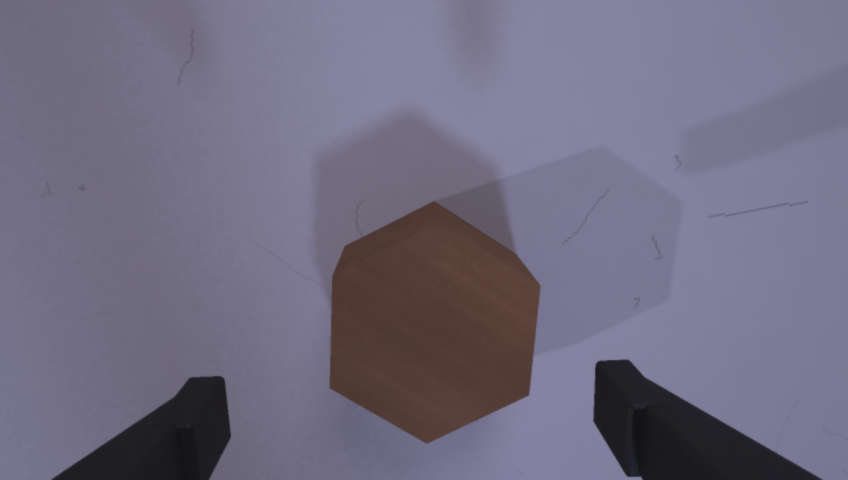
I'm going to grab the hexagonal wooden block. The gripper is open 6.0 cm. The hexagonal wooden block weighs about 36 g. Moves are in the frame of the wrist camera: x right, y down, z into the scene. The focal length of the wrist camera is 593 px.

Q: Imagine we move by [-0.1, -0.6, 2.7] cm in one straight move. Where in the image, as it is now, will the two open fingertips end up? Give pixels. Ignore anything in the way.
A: [266, 342] and [552, 331]

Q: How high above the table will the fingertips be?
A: 4.4 cm

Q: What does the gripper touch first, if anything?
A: Nothing
